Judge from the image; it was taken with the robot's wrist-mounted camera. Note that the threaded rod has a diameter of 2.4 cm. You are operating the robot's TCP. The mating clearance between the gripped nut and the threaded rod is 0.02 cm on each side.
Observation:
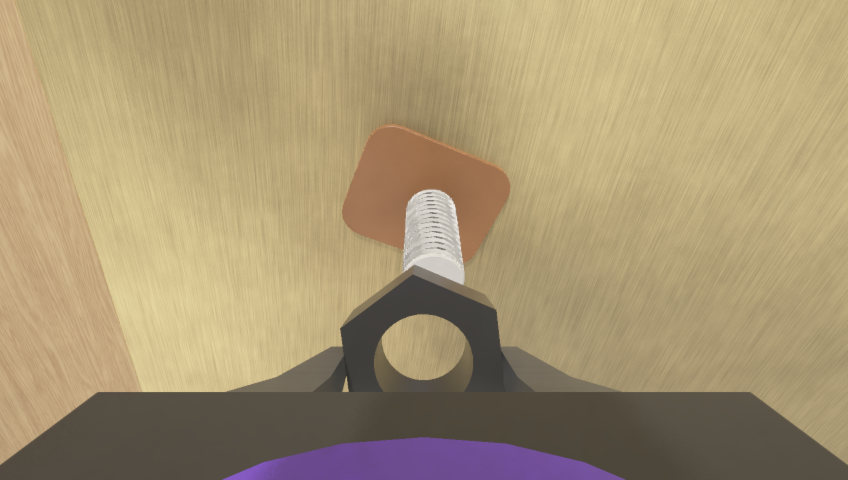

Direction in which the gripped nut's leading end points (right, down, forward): [0.00, -0.06, 1.00]
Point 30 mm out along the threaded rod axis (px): [435, 339]
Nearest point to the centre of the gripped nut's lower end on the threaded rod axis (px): [435, 353]
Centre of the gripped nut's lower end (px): [423, 339]
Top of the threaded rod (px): [433, 281]
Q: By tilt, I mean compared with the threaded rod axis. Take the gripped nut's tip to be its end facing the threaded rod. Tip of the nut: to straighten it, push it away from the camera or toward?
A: Toward
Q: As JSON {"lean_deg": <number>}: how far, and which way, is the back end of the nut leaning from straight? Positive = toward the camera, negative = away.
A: {"lean_deg": 28}
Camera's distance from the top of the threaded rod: 16.2 cm
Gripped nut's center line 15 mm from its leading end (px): [423, 356]
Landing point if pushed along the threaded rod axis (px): [423, 268]
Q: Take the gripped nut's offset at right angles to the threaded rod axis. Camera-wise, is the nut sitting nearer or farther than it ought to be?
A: nearer
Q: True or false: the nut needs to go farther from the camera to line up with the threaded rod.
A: True
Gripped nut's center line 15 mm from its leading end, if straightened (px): [423, 380]
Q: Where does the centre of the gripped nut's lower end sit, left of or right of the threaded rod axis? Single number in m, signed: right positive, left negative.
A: -0.0034
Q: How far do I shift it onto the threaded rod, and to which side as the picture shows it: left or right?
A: 3.4 mm to the right
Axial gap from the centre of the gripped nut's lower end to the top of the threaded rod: 0.0357 m
